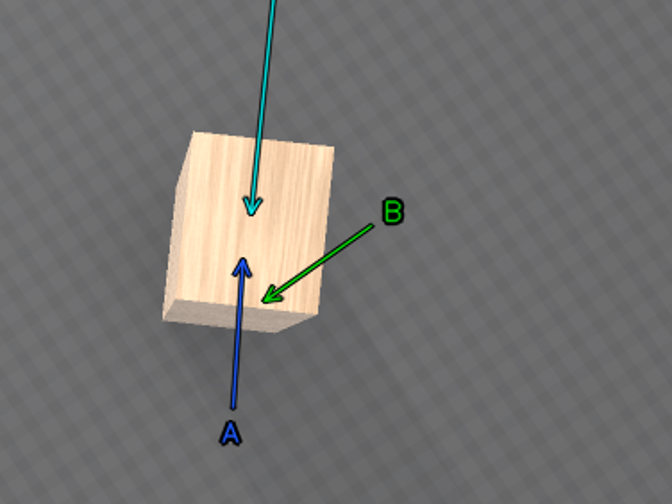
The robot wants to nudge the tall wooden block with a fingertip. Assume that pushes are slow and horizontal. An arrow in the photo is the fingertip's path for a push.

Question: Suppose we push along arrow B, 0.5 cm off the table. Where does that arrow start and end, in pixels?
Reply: From [371, 225] to [265, 300]

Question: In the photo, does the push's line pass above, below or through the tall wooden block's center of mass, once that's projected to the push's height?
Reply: Below it

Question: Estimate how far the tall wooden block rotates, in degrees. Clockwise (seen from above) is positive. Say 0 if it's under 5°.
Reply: 20
